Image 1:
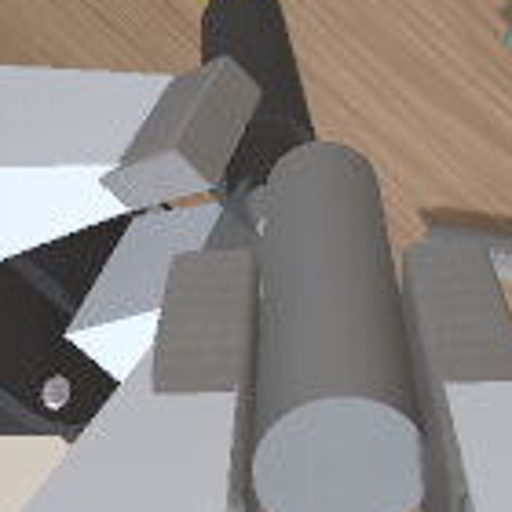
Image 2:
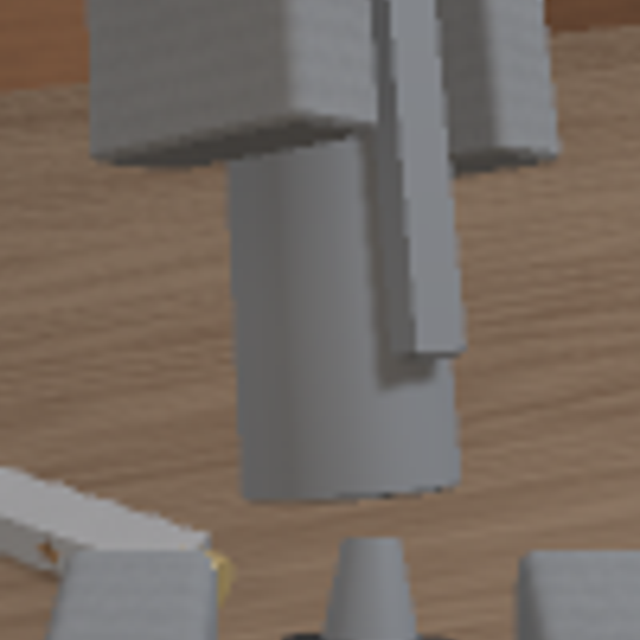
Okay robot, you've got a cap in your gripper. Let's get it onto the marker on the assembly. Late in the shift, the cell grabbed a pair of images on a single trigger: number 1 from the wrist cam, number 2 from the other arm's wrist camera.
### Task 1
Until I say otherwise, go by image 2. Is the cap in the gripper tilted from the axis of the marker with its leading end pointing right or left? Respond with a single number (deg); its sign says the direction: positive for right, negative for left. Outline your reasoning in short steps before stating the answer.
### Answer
Leading end at (351, 492)
20 mm back along its center line: (332, 198)
If it were straight, that would be at (355, 201)
The difference has a component of 22.8 px left
At about 13.75 px/mm, that's 22.8 / 13.75 = 1.7 mm
Its back end leans asin(1.7 / 20) = 5° that way, so its leading end points right
=> 5
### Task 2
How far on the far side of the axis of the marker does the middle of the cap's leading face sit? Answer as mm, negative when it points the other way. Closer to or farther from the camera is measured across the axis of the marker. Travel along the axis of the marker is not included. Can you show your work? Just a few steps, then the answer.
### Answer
Image 2: leading end at (351, 492), marker at (370, 537)
Image 1: leading end at (322, 190), marker at (270, 227)
Let g be the gap along the axis, d the offset away from image 2's camera, and s the offset to the right in image 2
s ≈ -1.3 mm
In image 2 it looks 2.8 mm out along the axis: 1.0 g + 0.03 d = 2.8
In image 1 it looks 7.5 mm across the axis (right is positive): 0.85 d + 0.52 s = 7.5
Solving: g = 2.5 mm, d = 9.6 mm
=> 9.6
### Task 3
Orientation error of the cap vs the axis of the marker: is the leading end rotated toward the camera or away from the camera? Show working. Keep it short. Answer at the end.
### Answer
If it were straight, the cap would be seen about 90° from end-on
It's seen about 86° from end-on
Its back end leans 90 - 86 = 4° toward the camera, so its leading end points away from the camera
=> Away
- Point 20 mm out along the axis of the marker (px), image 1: (285, 337)
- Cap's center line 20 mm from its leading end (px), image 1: (329, 294)
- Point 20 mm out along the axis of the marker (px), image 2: (373, 212)
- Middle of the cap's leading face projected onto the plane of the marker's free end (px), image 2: (351, 532)
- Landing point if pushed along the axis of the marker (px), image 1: (320, 179)
